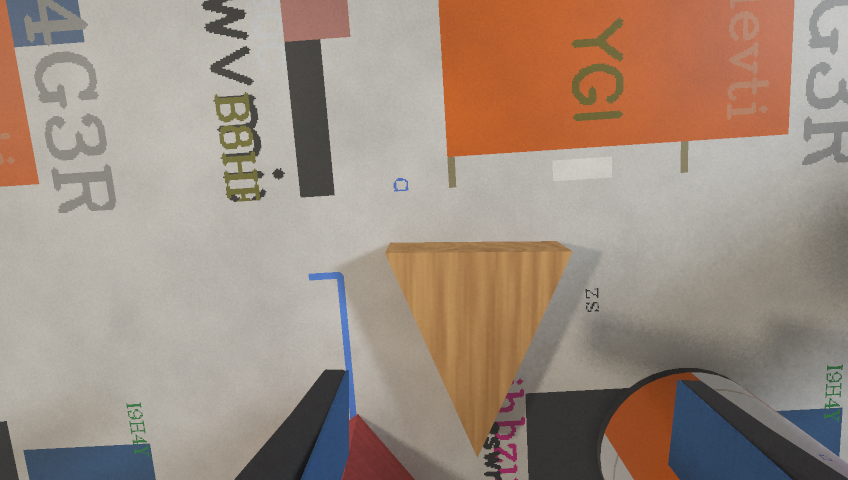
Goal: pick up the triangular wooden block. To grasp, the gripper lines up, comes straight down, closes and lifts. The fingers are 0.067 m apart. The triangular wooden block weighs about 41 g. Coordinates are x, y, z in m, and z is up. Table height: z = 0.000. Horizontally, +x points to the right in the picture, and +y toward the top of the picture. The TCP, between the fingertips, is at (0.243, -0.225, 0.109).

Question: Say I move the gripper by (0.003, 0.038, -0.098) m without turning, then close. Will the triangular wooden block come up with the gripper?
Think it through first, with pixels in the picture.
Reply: Open fingertips: (396, 196) and (569, 201)
Their height above the table: 0.011 m
Way in: clear.
Between the pads: nothing. They close 0.008 m to the side of it.
Answer: No
